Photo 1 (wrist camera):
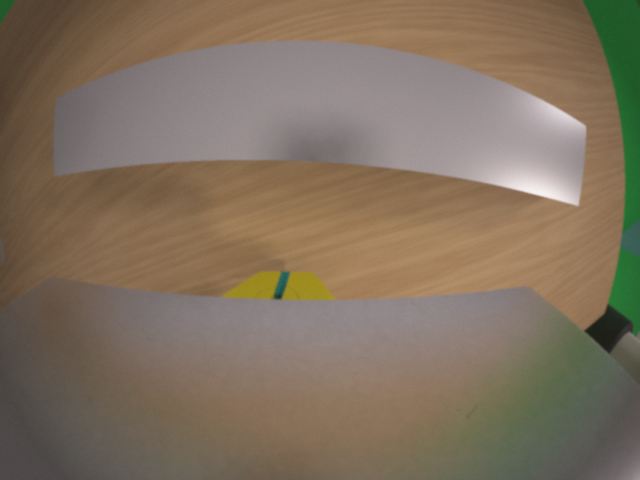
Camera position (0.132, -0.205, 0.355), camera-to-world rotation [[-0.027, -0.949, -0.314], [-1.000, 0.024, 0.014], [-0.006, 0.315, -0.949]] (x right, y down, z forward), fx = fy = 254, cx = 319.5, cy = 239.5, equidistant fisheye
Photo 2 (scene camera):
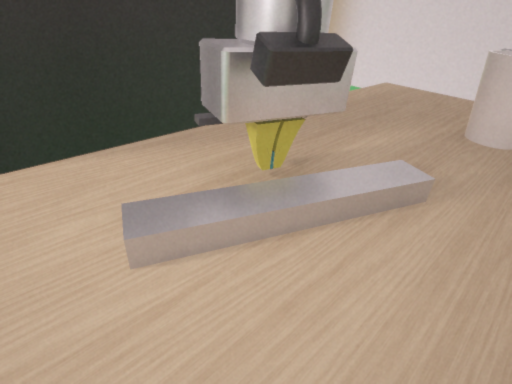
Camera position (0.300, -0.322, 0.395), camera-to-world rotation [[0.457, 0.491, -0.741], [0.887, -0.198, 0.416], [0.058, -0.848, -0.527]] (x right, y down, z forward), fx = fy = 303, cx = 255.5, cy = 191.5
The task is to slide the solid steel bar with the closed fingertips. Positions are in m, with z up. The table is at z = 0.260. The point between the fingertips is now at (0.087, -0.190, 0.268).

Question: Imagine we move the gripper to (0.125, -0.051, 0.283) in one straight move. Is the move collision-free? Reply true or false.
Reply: true

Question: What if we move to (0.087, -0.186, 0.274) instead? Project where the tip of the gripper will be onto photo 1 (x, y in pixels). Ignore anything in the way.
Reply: (273, 288)
